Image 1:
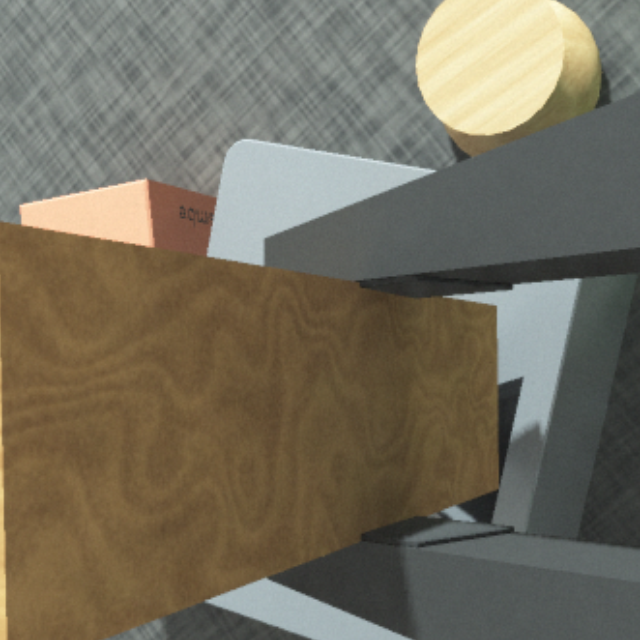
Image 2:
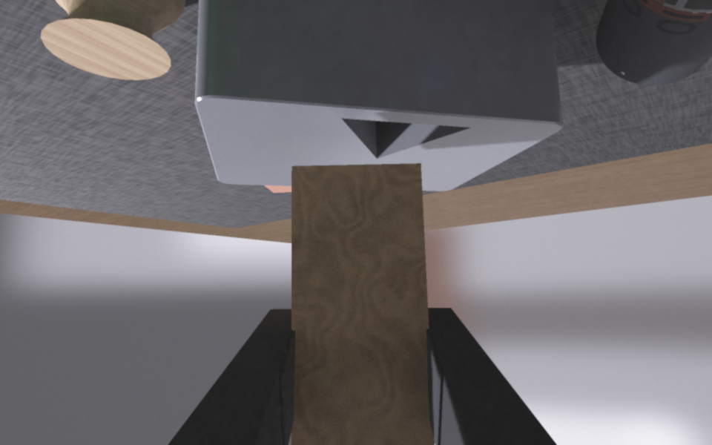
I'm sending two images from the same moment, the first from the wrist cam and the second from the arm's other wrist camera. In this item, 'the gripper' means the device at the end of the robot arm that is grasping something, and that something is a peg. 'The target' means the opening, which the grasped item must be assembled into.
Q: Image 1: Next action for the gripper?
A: Turn the peg 13 degrees clockwise, as seen from its back end. Shift the peg 10.2 mm down in the image and 4.8 mm away from the camera. Then push it straight in.
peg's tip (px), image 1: (447, 397)
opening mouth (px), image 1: (452, 455)
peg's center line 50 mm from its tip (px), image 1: (318, 409)
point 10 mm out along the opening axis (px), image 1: (433, 460)
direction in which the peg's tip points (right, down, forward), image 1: [0.37, -0.03, 0.93]
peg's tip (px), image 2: (356, 174)
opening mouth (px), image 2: (396, 136)
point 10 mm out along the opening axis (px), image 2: (397, 173)
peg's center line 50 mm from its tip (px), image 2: (361, 378)
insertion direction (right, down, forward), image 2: [-0.02, -0.99, 0.17]
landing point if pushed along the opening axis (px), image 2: (355, 133)
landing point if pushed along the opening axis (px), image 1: (468, 395)
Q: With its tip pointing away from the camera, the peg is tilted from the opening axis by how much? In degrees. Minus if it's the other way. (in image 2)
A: 0
